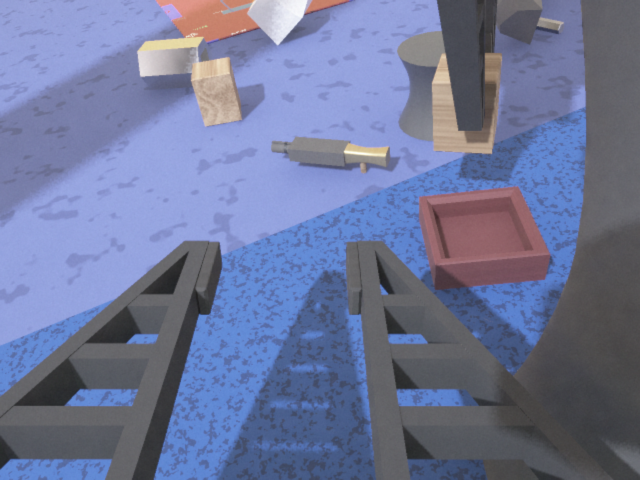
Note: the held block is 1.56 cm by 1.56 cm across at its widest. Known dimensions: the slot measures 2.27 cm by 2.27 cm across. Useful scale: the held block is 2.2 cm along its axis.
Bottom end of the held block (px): (465, 137)
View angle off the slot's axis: 49°
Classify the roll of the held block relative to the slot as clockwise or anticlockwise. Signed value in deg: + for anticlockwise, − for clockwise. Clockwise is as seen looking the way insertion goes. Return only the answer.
-19
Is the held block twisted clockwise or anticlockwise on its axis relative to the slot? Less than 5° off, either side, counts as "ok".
Clockwise
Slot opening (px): (479, 222)
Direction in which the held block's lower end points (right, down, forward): [0.16, 0.71, 0.69]
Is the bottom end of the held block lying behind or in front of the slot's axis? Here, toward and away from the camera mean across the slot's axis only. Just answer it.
Behind
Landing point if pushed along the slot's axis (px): (463, 180)
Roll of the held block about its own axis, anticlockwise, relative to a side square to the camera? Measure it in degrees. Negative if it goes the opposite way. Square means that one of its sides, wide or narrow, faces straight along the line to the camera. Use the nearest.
-6
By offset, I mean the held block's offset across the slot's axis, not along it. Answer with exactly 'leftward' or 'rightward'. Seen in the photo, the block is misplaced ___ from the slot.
leftward
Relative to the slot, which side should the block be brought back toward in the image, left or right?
Right
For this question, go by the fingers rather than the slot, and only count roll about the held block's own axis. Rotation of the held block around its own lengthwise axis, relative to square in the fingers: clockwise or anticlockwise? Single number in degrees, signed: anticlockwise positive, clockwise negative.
0
